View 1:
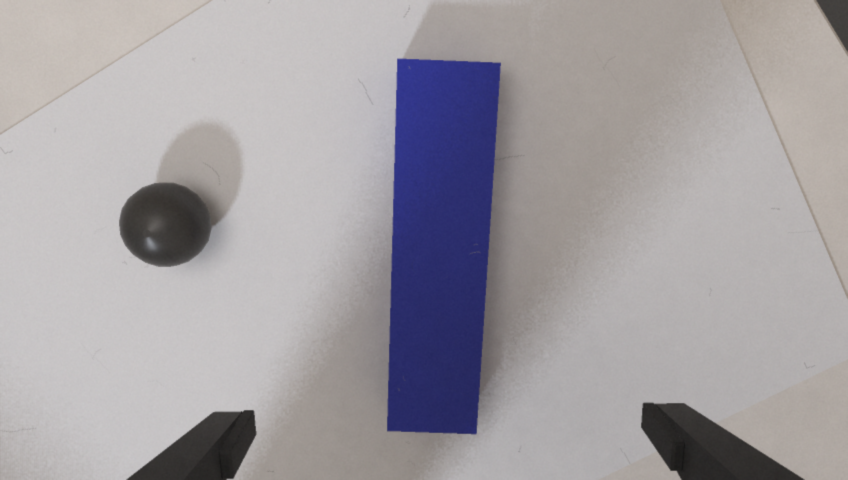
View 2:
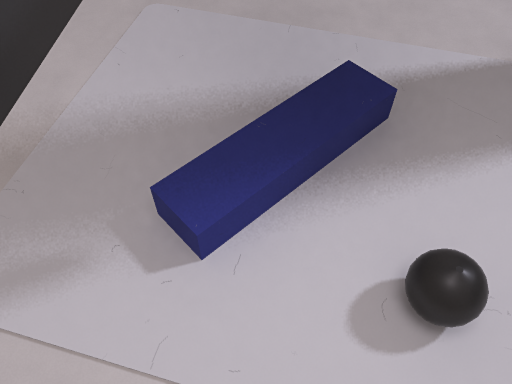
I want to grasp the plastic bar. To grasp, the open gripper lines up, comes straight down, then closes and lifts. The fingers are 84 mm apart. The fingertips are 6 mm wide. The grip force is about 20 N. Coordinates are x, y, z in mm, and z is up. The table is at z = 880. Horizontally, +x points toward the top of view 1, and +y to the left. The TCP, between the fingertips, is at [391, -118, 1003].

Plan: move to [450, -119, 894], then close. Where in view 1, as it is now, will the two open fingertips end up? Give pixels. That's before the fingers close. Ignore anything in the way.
[329, 129] and [551, 124]

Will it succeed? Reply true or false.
true

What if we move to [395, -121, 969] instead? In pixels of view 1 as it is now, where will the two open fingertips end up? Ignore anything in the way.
[299, 340] and [606, 334]

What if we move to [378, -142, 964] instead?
[378, 390] and [668, 385]

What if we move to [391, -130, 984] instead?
[326, 381] and [661, 375]

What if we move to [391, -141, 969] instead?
[372, 357] and [677, 351]

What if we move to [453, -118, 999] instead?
[242, 132] and [658, 123]

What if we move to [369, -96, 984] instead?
[194, 457] and [519, 451]
